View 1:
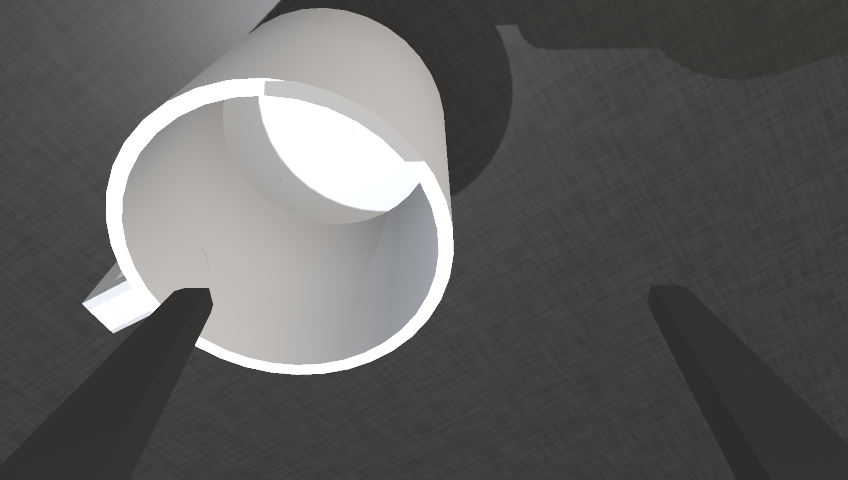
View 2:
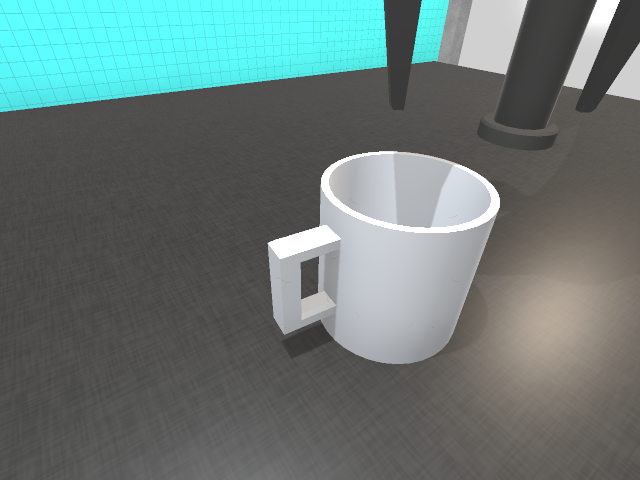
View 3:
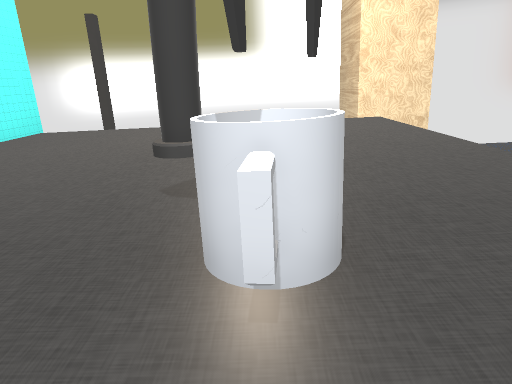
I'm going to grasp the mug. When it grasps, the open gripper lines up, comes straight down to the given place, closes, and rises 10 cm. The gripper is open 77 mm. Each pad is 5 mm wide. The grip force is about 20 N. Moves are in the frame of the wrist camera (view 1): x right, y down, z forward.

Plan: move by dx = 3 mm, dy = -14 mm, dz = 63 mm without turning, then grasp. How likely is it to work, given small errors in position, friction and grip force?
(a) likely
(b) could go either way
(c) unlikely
a
